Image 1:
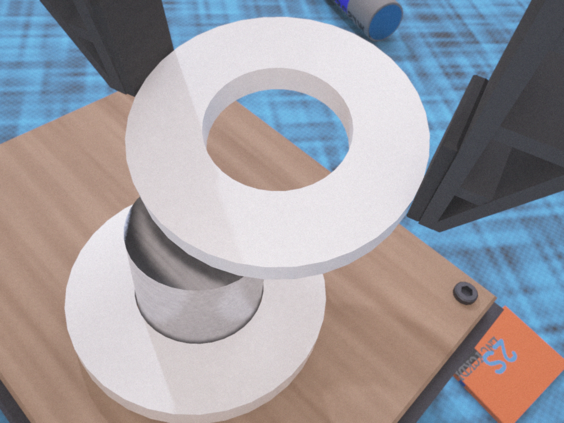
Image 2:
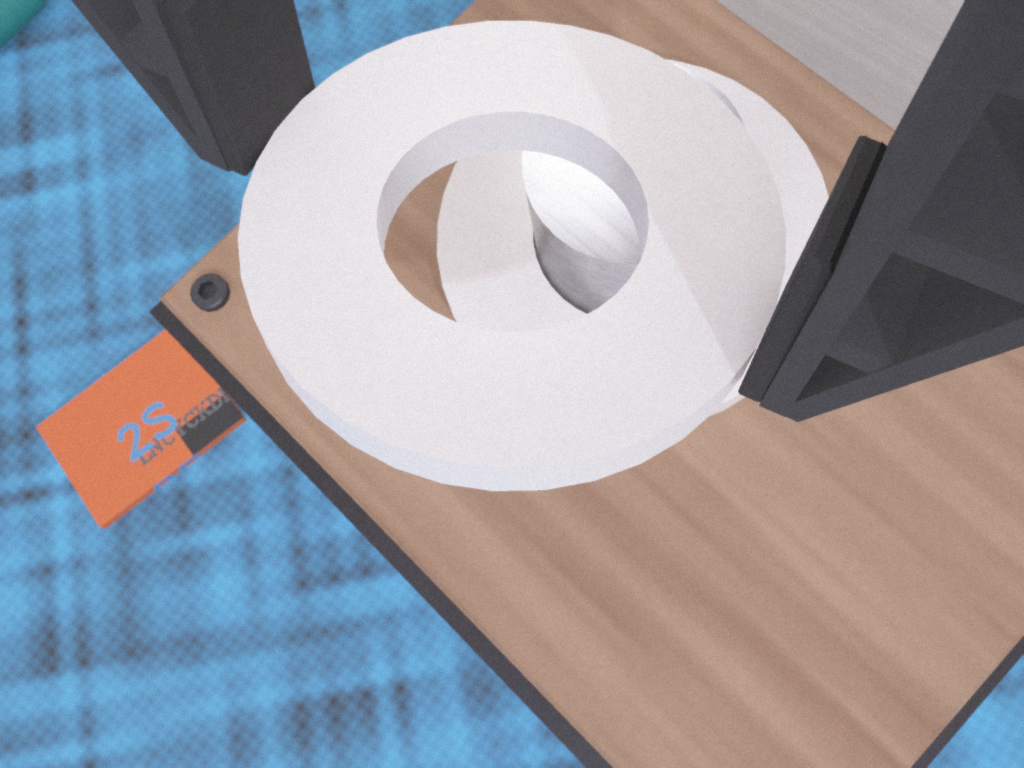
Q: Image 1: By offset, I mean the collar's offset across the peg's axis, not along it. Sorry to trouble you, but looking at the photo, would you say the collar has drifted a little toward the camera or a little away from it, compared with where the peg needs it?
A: away

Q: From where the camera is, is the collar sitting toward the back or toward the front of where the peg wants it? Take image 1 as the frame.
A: back

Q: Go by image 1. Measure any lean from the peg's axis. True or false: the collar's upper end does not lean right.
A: true

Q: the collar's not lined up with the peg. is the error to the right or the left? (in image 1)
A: to the right

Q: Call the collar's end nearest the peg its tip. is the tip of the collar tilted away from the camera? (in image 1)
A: yes
